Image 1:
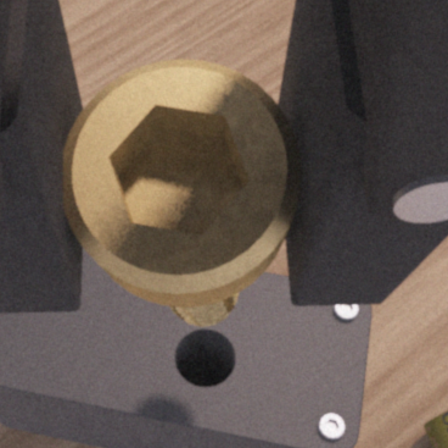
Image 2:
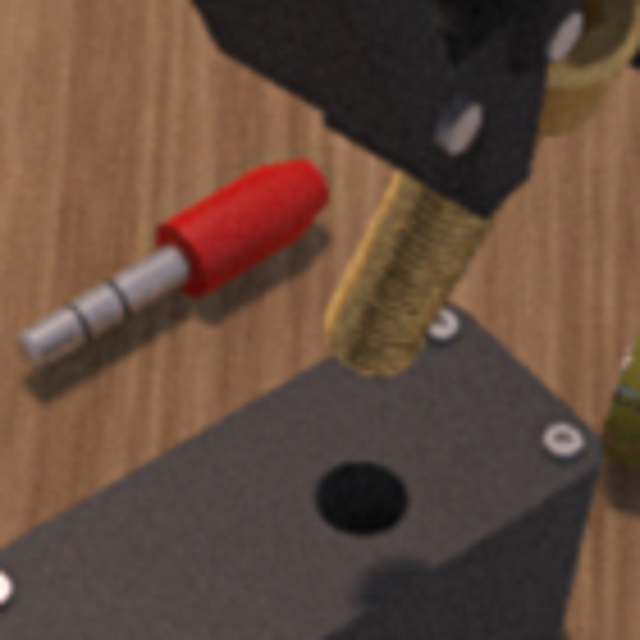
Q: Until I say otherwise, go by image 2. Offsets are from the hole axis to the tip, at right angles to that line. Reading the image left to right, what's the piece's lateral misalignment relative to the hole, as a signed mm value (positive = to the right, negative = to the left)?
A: -1.0 mm
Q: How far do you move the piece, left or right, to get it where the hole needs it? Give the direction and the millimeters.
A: 1.0 mm right
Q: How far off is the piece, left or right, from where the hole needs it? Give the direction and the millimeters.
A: 1.0 mm left
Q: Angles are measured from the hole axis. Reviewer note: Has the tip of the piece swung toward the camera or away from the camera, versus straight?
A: The tip has swung 11° away from the camera.
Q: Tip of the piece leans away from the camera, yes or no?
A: Yes
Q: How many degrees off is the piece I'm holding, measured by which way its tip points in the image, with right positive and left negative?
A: -12°
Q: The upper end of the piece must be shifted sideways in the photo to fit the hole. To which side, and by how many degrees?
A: Left, 12°
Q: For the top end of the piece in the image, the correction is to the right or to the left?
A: left
